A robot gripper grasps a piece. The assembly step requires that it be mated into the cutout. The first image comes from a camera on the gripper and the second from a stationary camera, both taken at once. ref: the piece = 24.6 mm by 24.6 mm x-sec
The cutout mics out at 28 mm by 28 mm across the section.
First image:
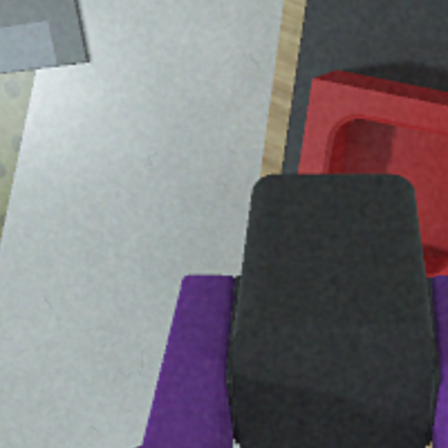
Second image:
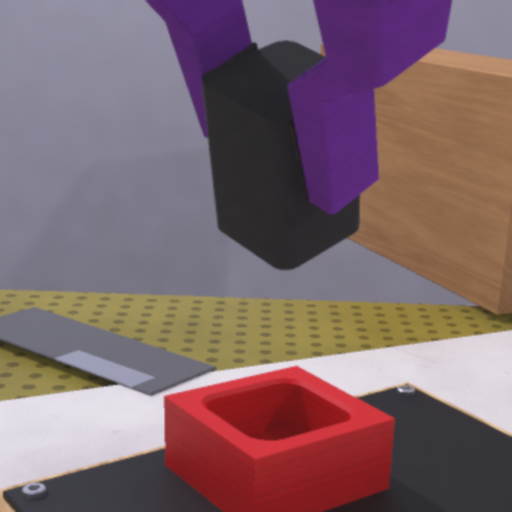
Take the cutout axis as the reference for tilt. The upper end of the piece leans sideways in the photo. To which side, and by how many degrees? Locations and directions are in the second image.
Left, 4°
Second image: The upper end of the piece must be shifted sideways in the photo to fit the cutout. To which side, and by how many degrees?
Right, 4°
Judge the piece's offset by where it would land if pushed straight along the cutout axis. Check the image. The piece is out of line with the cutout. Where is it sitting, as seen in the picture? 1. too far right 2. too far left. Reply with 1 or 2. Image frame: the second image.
1
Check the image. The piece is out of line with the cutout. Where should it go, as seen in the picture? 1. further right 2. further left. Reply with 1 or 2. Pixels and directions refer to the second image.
2
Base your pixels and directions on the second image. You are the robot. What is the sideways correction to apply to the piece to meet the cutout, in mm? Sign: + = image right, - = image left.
-1 mm
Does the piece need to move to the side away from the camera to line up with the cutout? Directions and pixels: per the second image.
No
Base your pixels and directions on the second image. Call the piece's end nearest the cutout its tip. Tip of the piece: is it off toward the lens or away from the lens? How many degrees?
Away from the lens, 23°
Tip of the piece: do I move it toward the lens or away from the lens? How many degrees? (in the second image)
Toward the lens, 23°
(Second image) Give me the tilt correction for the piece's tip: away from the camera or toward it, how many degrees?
Toward the camera, 23°
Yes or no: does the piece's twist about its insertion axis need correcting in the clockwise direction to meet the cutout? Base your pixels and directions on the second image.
Yes
